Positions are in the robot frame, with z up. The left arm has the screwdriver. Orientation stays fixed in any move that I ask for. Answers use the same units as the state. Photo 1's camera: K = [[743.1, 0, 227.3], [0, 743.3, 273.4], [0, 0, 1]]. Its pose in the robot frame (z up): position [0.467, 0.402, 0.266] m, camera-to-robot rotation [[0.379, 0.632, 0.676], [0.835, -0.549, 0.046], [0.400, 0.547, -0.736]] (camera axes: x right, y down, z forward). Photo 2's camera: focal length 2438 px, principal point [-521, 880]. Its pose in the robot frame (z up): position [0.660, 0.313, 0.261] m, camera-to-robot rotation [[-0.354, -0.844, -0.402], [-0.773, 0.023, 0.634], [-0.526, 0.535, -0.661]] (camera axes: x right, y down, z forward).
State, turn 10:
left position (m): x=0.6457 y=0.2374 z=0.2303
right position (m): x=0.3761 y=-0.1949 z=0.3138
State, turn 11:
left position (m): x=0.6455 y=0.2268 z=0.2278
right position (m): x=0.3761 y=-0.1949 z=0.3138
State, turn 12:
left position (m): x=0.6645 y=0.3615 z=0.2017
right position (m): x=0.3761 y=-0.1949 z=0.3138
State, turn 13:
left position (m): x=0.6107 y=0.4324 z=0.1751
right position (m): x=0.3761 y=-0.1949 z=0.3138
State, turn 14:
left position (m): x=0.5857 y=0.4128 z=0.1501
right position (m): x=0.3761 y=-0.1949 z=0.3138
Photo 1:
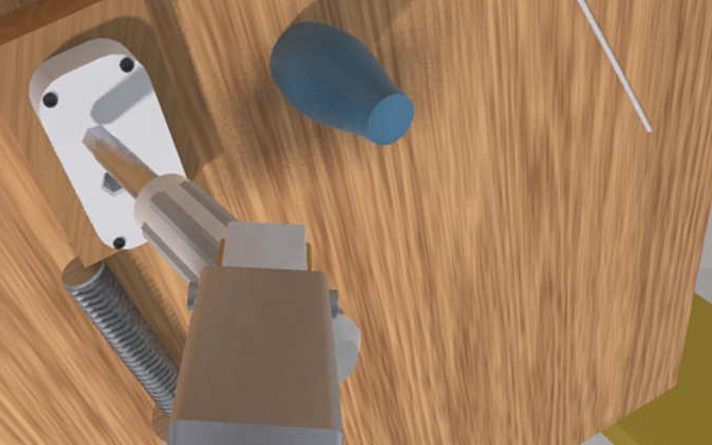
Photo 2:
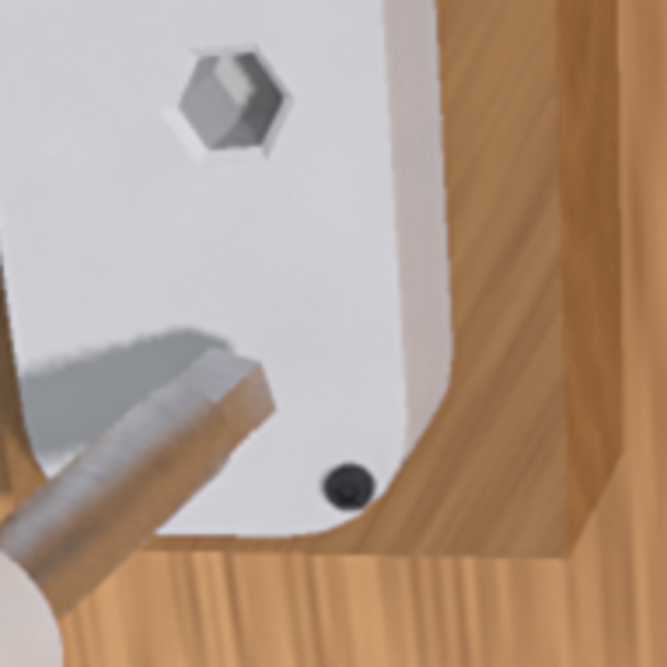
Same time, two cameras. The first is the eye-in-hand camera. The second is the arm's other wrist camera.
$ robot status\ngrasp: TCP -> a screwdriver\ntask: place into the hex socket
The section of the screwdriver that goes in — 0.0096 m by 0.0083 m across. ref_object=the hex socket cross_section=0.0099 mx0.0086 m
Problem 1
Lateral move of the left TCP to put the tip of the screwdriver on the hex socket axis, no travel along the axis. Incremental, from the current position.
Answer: x=0.0236 y=-0.0020 z=0.0000
